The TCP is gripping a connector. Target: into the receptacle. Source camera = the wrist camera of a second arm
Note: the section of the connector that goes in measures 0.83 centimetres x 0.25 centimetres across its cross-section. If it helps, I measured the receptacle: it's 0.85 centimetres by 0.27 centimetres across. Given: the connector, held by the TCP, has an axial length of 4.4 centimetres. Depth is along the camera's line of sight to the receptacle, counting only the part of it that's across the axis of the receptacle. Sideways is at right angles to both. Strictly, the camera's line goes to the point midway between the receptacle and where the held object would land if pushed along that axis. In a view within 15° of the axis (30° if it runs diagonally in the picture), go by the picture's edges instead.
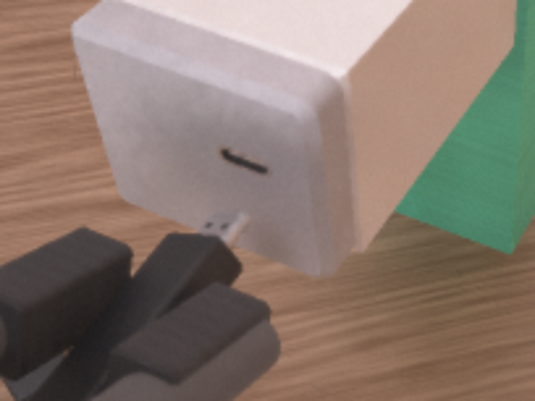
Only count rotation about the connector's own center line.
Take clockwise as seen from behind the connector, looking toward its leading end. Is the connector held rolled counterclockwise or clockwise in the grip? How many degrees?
Counterclockwise, 26°
